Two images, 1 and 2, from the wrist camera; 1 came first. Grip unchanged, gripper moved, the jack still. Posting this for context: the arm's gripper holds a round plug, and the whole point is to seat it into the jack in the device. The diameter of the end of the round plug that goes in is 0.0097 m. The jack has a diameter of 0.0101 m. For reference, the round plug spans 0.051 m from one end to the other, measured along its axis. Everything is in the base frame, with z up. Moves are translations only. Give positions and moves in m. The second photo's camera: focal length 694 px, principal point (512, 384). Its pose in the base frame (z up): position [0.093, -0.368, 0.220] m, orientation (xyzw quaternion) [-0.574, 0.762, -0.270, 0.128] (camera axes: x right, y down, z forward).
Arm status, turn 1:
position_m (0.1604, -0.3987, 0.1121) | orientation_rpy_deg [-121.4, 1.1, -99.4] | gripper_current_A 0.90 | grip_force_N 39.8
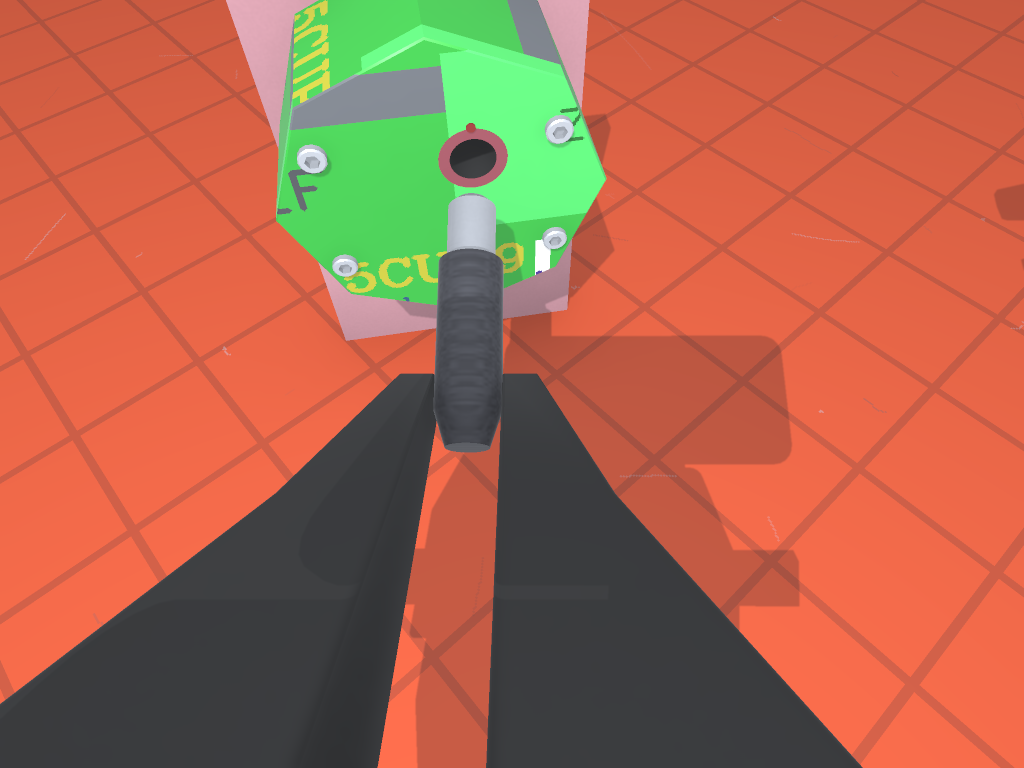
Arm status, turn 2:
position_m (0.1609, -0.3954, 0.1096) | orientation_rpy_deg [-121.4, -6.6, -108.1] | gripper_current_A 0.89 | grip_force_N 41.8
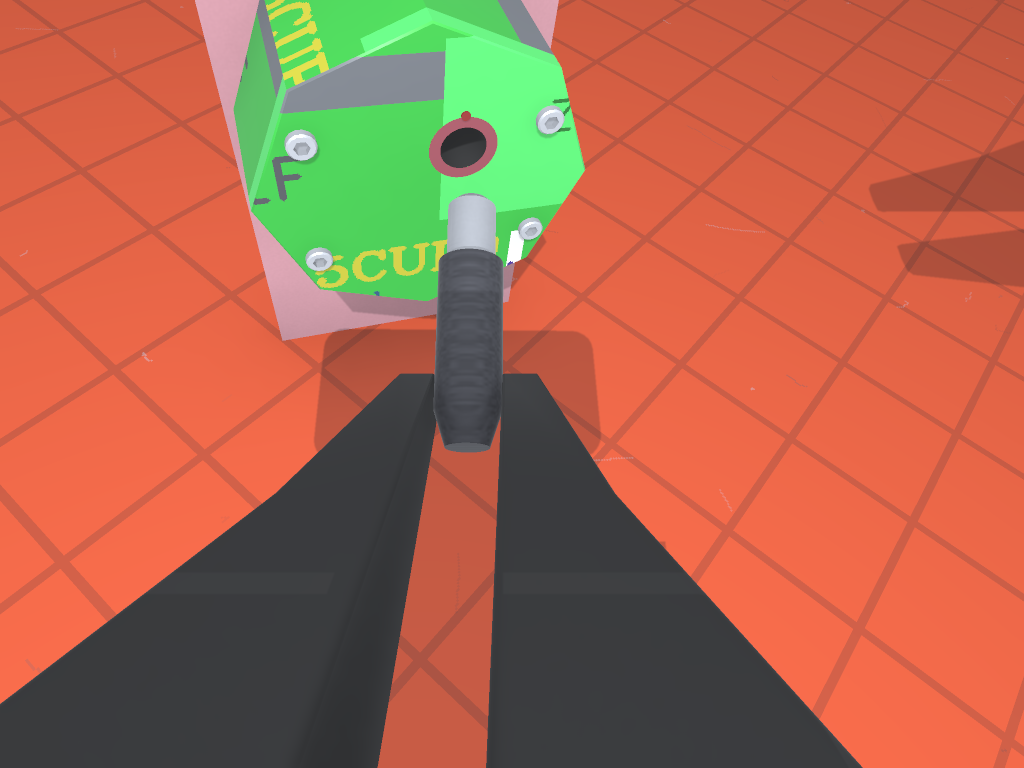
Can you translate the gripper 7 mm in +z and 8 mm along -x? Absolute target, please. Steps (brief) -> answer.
Now at (0.1609, -0.3954, 0.1096)
Move by (-0.0080, 0.0000, 0.0070)
x: 0.1609 - 0.0080 = 0.1529
y: -0.3954 + 0.0000 = -0.3954
z: 0.1096 + 0.0070 = 0.1166
So: (0.1529, -0.3954, 0.1166)
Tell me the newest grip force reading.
41.8 N
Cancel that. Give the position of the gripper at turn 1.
(0.1604, -0.3987, 0.1121)
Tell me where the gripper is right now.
(0.1609, -0.3954, 0.1096)
